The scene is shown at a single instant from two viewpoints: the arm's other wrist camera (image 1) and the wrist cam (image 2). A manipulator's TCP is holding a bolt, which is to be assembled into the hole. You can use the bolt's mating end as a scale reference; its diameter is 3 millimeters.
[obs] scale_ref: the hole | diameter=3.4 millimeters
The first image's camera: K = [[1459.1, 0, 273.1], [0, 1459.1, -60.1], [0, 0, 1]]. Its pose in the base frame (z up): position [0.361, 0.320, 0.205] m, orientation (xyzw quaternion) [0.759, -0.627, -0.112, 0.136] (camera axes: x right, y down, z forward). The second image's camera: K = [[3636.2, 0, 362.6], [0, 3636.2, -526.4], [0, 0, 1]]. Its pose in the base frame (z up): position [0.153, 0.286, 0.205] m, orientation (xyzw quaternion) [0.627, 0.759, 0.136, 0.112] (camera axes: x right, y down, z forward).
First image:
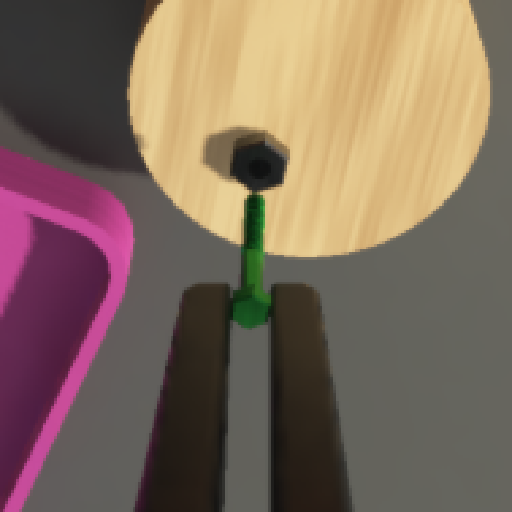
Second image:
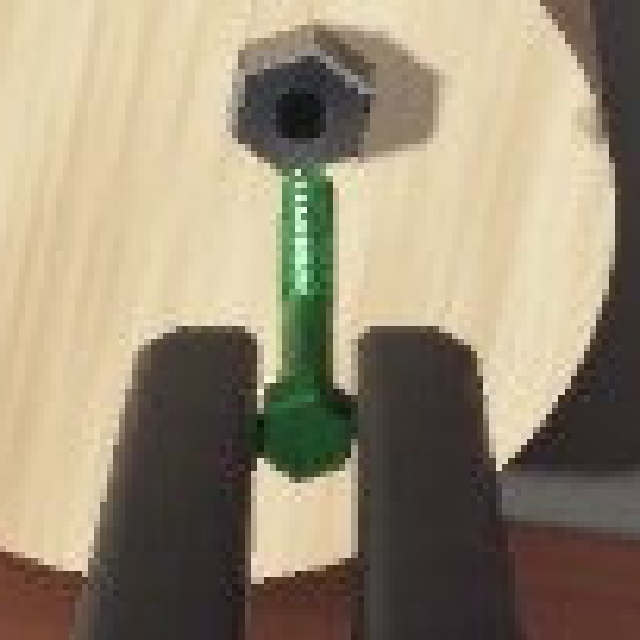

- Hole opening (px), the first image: (259, 168)
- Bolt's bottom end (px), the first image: (254, 201)
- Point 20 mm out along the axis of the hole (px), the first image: (257, 244)
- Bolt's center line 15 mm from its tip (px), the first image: (252, 265)
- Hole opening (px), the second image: (300, 116)
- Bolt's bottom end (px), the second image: (307, 188)
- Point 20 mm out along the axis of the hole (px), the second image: (294, 311)
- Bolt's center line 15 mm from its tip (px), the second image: (306, 333)
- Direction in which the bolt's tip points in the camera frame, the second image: [-0.01, -0.31, 0.95]
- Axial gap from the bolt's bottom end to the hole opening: 0.0085 m
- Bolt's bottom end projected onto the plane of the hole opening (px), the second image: (309, 110)
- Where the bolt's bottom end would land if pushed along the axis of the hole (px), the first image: (255, 171)

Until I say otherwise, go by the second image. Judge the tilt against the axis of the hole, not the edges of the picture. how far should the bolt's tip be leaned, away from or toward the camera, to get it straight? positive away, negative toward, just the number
-2°

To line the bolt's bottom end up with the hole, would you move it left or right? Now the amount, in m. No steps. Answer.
0.0005 m left

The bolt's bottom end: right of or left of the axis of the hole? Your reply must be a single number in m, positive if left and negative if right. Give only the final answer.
-0.0005

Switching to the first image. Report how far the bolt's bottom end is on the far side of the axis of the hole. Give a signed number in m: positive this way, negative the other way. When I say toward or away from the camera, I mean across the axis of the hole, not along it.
0.0004
